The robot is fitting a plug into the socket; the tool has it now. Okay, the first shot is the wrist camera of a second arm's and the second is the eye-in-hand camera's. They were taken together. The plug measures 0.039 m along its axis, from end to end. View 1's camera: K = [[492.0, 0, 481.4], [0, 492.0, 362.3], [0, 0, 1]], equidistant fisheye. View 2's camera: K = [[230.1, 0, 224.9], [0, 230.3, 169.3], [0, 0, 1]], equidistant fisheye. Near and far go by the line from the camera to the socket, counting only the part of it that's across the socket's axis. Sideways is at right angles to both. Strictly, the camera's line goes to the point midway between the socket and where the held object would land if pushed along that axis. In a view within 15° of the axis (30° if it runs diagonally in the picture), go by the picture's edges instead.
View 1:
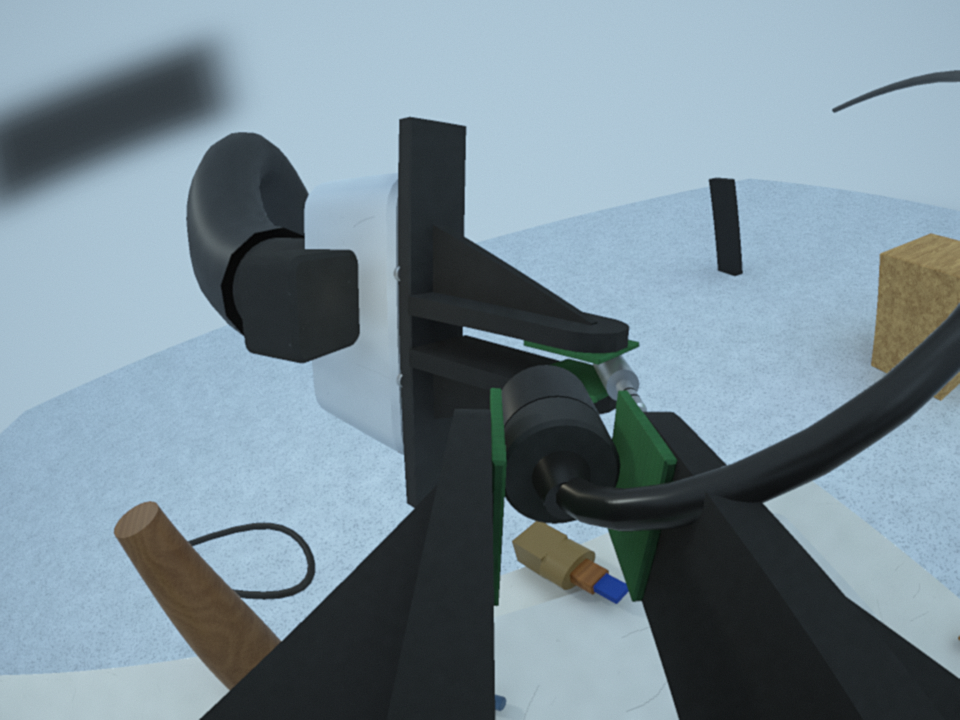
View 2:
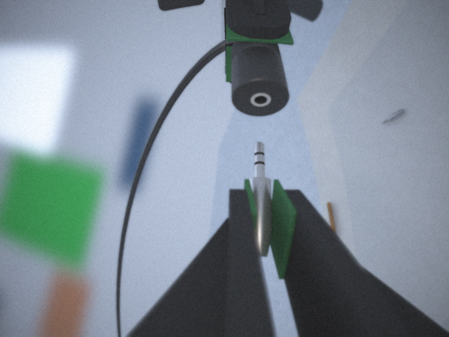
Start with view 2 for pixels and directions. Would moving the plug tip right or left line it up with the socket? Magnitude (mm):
1.6 mm right
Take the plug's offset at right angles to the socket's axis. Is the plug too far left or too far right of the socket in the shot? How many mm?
Left, 1.6 mm
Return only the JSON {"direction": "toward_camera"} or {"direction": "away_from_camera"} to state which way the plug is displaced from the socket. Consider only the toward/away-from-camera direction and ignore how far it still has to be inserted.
{"direction": "away_from_camera"}
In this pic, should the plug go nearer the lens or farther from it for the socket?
Nearer
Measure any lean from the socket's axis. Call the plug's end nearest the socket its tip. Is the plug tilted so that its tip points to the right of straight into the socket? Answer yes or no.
yes
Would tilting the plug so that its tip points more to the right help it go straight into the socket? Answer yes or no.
no
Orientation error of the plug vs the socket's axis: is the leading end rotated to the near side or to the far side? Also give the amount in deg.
1.0 degrees to the near side
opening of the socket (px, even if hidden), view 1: (543, 409)
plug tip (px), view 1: (639, 412)
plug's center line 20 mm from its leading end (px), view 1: (617, 376)
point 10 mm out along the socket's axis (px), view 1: (538, 389)
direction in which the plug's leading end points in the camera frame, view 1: [-0.03, 0.33, -0.94]
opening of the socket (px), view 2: (260, 99)
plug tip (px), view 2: (259, 143)
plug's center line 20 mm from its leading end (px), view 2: (260, 198)
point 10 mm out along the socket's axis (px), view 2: (263, 128)
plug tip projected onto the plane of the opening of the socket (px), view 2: (258, 135)
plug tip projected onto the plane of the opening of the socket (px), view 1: (644, 419)
